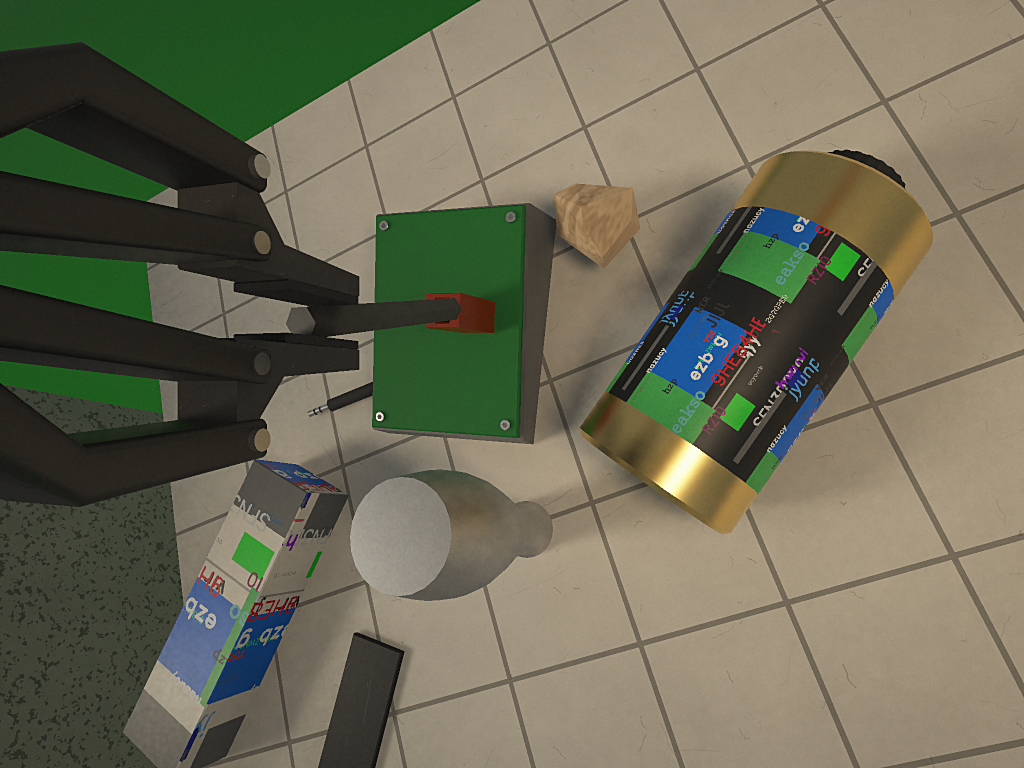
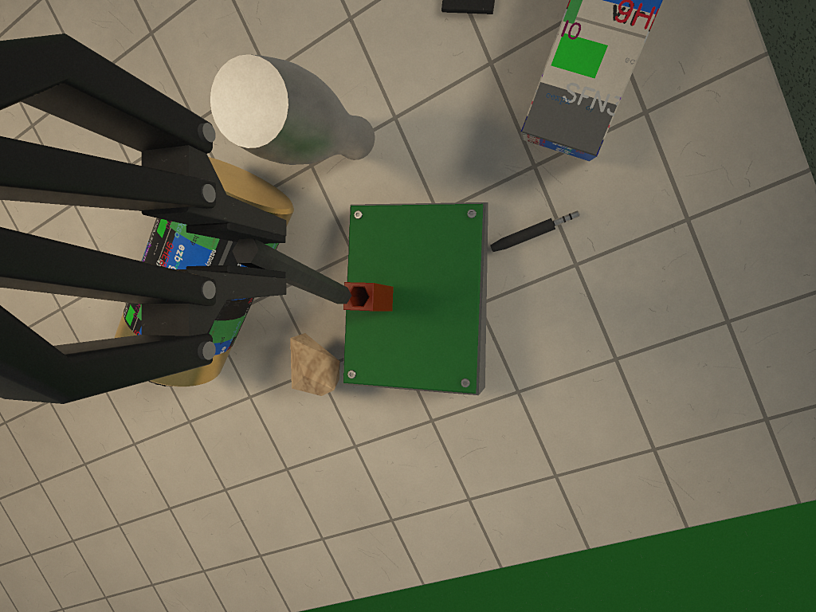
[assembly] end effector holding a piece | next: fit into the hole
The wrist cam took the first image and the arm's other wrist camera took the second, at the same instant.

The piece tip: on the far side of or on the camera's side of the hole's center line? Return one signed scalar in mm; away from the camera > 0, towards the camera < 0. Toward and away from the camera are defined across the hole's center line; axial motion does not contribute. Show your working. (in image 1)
Image 1: tip at [450, 309], hole at [442, 310]
Image 2: tip at [342, 295], hole at [358, 296]
Let g be the gap along the axis, d the offset away from image 1's camera, and s the offset downward in image 1
s ≈ -1.1 mm
In image 1 it looks -2.9 mm out along the axis: 0.48 g + 0.88 d = -2.9
In image 2 it looks 7.3 mm out along the axis: 0.35 g - 0.93 d - 0.12 s = 7.3
Solving: g = 4.8 mm, d = -5.9 mm
=> -5.9
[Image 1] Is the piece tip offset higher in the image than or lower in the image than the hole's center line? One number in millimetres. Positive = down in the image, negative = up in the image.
-1.1
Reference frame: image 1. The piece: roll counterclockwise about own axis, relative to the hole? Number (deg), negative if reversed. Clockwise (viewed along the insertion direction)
2
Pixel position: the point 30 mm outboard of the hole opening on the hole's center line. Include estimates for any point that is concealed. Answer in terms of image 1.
[400, 302]
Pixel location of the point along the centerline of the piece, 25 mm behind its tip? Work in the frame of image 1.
[416, 312]
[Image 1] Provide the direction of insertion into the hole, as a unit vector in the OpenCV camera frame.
[0.35, -0.02, 0.94]
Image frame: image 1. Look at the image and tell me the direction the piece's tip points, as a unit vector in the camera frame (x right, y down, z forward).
[0.35, -0.16, 0.92]
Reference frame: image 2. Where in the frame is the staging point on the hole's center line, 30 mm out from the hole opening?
[333, 294]
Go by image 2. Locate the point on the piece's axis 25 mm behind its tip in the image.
[320, 285]
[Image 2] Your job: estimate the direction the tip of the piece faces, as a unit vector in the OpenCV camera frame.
[0.23, 0.16, 0.96]
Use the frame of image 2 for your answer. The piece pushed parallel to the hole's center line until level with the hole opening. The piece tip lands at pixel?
[346, 296]
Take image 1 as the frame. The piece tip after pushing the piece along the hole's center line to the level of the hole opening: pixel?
[456, 310]
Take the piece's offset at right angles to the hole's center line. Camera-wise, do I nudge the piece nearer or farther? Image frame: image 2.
nearer
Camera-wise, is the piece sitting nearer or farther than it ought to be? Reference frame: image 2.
farther
